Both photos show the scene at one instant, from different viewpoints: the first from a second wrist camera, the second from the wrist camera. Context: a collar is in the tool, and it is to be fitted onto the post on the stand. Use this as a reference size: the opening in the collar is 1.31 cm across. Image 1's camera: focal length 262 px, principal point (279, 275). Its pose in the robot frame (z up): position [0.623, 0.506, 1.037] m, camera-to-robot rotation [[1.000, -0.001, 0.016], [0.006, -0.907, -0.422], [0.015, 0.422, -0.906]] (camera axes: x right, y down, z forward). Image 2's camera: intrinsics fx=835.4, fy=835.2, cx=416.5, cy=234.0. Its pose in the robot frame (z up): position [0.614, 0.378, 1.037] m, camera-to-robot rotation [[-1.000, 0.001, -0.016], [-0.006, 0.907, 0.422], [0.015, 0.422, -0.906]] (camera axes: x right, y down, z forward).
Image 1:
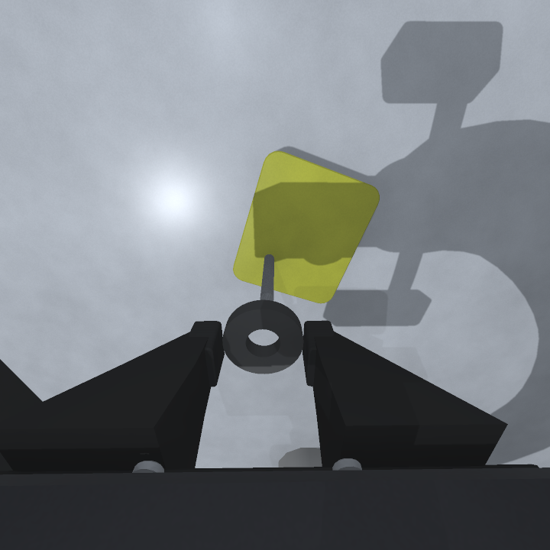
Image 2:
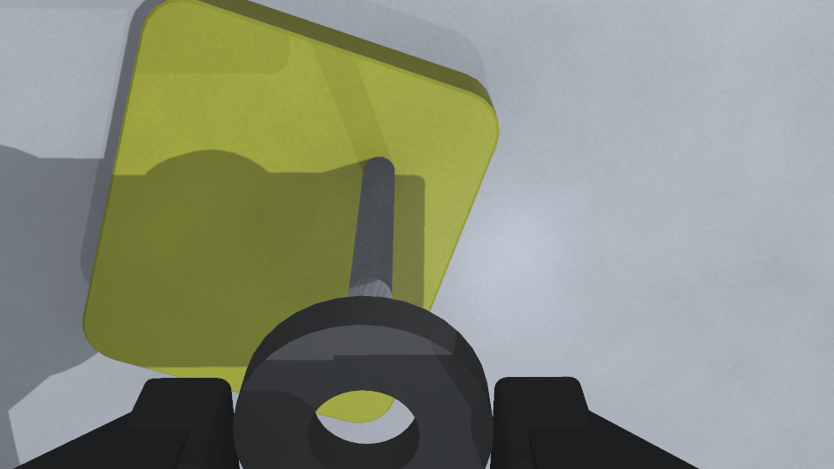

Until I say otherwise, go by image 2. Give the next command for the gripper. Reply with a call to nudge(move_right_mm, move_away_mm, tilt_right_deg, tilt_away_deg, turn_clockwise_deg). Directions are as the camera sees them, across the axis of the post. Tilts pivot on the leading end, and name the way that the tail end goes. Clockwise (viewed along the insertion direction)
nudge(-0.5, 0.1, 0, 0, 0)
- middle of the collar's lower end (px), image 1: (263, 332)
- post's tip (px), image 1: (266, 299)
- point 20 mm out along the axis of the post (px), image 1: (265, 322)
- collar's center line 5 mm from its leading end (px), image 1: (263, 340)
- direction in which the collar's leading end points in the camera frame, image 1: [-0.02, -0.42, 0.91]
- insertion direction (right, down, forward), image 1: [-0.02, -0.42, 0.91]
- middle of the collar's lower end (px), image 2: (366, 401)
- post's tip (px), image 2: (370, 297)
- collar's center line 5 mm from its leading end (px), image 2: (364, 427)
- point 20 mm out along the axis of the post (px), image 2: (364, 371)
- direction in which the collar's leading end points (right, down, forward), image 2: [-0.02, -0.42, 0.91]
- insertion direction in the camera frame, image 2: [-0.02, -0.42, 0.91]
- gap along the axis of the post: 27 mm
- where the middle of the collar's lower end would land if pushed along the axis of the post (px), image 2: (373, 296)
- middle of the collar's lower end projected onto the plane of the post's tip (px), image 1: (266, 299)
